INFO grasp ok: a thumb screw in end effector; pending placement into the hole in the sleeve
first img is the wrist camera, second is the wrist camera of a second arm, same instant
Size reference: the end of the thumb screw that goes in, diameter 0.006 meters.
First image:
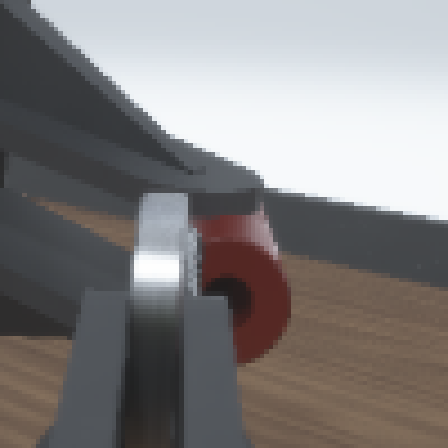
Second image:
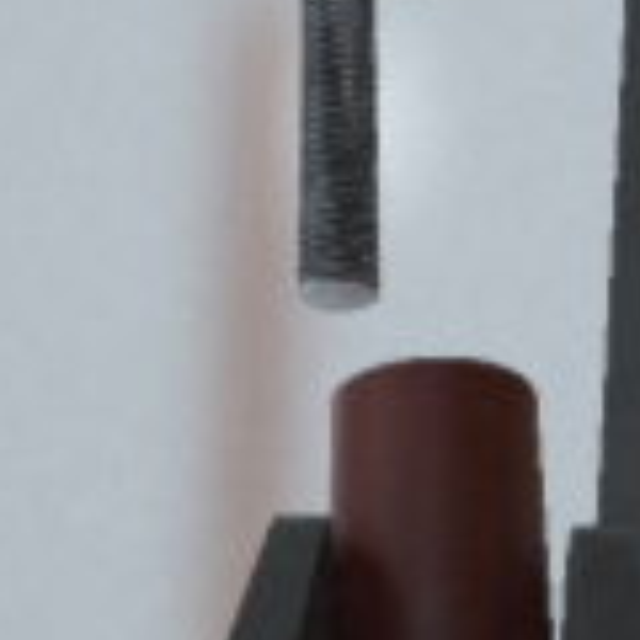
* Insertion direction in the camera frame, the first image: [0.00, 0.04, 1.00]

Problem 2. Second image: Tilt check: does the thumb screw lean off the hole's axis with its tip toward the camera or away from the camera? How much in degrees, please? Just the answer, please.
3° away
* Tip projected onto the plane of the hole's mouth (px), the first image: [177, 238]
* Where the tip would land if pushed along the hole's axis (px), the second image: [338, 361]
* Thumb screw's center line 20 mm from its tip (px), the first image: [167, 295]

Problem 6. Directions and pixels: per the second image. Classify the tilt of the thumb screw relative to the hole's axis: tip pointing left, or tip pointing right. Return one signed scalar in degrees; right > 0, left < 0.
0

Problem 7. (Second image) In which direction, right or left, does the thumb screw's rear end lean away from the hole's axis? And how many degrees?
0°
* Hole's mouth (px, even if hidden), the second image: [433, 395]
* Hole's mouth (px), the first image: [227, 302]
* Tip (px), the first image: [177, 247]
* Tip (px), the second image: [339, 297]
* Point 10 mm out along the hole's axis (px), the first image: [231, 328]
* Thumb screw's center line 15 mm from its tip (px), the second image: [339, 111]

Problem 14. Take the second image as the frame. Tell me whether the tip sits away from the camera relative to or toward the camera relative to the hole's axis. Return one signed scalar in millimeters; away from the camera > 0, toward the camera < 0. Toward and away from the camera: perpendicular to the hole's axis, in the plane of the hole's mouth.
-7

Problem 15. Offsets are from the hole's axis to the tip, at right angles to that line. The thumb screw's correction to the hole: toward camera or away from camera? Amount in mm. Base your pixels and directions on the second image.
Away from camera, 7 mm.
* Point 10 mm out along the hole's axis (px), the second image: [430, 270]
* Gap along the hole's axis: 5 mm

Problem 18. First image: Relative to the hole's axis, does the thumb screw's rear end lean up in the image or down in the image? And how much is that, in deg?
1° up
